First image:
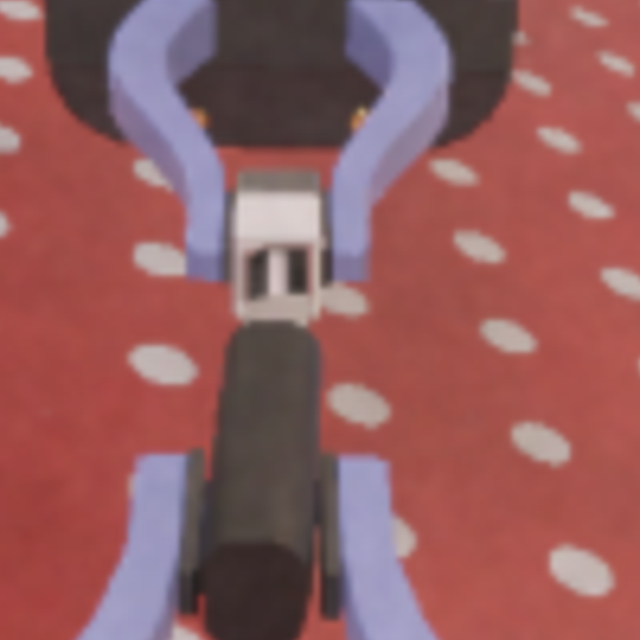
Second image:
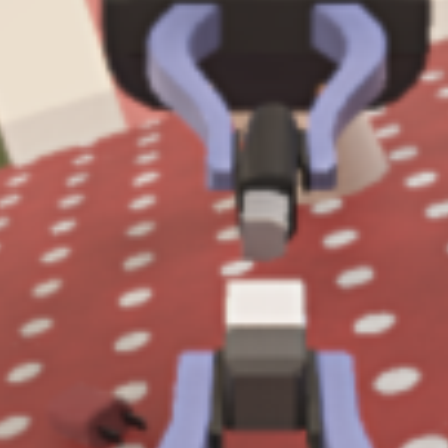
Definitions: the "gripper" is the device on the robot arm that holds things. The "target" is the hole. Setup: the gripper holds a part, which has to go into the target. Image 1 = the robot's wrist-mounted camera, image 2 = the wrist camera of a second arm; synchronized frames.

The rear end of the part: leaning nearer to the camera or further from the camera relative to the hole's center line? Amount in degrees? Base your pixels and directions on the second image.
1° further
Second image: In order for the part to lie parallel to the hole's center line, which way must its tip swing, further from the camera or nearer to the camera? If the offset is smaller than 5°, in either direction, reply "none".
none
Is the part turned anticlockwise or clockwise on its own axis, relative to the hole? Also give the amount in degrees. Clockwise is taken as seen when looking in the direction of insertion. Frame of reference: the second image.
0°
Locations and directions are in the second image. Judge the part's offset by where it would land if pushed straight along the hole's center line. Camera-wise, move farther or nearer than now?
Farther
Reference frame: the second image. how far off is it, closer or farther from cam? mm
closer, 3.1 mm
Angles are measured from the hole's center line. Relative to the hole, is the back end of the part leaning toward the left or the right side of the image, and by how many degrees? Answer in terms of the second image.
Toward the right side, 2 degrees
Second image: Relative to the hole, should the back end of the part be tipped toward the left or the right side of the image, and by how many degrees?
Toward the left side, 2 degrees
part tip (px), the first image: (277, 324)
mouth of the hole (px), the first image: (276, 277)
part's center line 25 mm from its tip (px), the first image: (267, 436)
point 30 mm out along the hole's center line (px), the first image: (274, 391)
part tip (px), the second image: (264, 239)
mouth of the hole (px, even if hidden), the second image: (265, 314)
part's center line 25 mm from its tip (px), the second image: (268, 183)
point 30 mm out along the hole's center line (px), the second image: (265, 230)
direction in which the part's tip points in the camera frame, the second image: [-0.03, 0.48, -0.87]
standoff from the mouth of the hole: 19.7 mm
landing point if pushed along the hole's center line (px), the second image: (264, 296)
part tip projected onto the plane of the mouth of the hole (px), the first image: (278, 254)
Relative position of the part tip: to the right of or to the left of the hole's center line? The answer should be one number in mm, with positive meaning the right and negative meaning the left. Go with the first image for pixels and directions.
0.2
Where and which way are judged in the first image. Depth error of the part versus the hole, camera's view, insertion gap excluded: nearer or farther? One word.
nearer
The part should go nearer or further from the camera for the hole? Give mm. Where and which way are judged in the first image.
Further, 3.1 mm.
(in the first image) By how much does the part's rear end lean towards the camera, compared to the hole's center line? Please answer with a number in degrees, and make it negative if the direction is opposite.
-1
